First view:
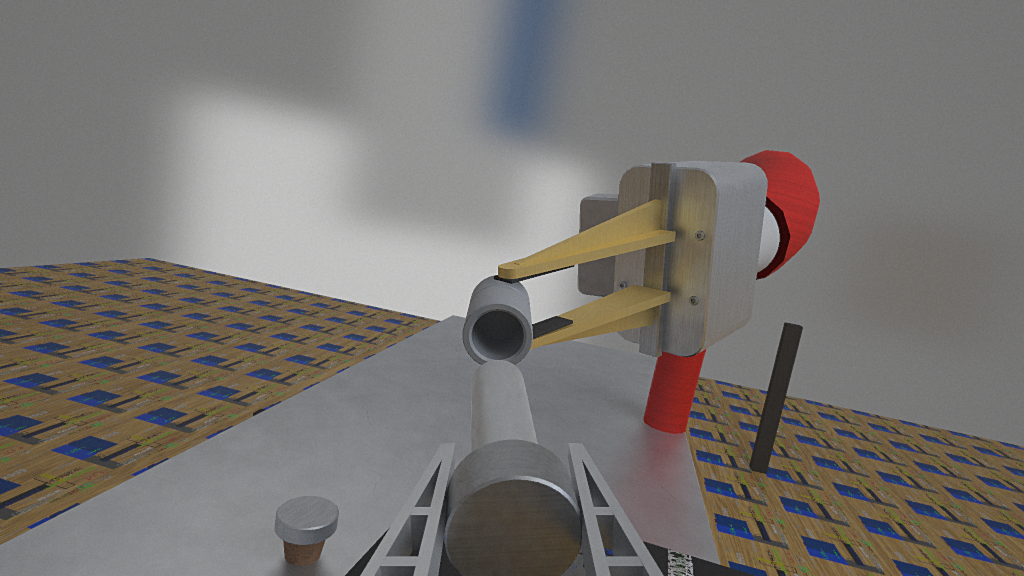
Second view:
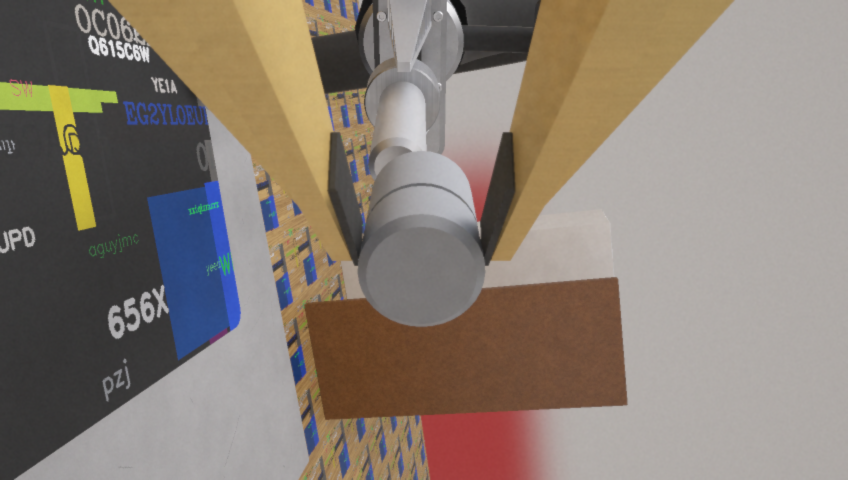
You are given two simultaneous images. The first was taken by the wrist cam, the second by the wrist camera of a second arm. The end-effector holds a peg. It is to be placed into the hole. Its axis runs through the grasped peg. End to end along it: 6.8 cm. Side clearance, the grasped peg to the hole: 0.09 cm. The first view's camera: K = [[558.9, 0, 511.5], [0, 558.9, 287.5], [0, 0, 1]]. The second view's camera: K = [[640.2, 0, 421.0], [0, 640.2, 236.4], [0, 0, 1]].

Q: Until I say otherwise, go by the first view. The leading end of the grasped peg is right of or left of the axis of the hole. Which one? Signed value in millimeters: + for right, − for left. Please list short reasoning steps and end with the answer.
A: Tip at (497, 381), hole at (497, 336)
Gap along the axis ≈ 21.7 mm
Pushed straight in, it lands at (498, 354)
Its miss has a component of 2.3 px right
Scale that way ≈ 2.92 px/mm
Offset = 2.3 / 2.92 = 0.8 mm
Final answer: 0.8
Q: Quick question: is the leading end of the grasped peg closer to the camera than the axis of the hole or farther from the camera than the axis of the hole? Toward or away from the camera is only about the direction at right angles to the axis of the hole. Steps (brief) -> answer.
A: The first view: tip at (497, 381), hole at (497, 336)
The second view: tip at (397, 167), hole at (421, 198)
Let g be the gap along the axis, d the offset away from the first view's camera, and s the offset to the right in the first view
s ≈ 0.8 mm
In the first view it looks 13.8 mm out along the axis: 0.35 g + 0.94 d - 0.01 s = 13.8
In the second view it looks 8.4 mm out along the axis: 0.37 g - 0.06 d + 0.93 s = 8.4
Solving: g = 21.8 mm, d = 6.6 mm
Final answer: farther
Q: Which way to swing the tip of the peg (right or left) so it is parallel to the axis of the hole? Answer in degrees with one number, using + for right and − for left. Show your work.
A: Tip at (497, 381)
50 mm back along its center line: (508, 479)
If it were straight, that would be at (491, 479)
The difference has a component of 16.6 px right
At about 4.53 px/mm, that's 16.6 / 4.53 = 3.7 mm
Its rear end leans asin(3.7 / 50) = 4° that way, so its tip points left
Final answer: 4
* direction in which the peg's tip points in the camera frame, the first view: [-0.07, -0.27, 0.96]
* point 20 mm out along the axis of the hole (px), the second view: (421, 170)
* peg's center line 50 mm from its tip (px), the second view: (401, 108)
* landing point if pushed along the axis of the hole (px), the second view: (394, 196)
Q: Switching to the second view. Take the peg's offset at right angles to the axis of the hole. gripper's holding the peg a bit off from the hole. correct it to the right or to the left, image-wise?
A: to the right
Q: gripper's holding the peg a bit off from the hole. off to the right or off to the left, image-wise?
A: to the left
